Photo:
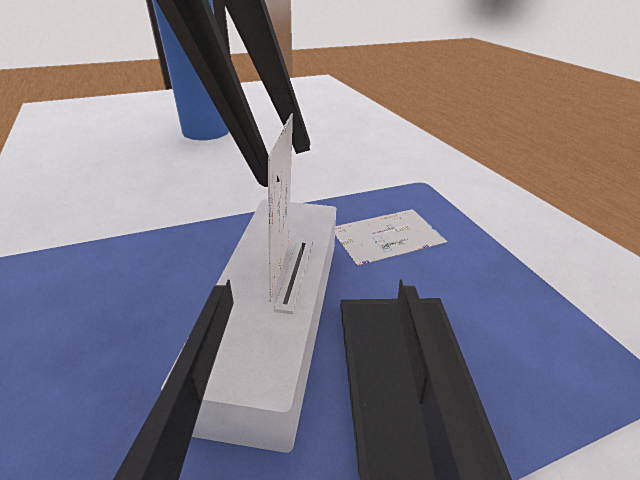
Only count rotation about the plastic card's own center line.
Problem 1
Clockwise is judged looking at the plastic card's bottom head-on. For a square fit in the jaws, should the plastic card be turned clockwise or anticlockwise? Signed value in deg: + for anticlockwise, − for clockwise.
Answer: 14
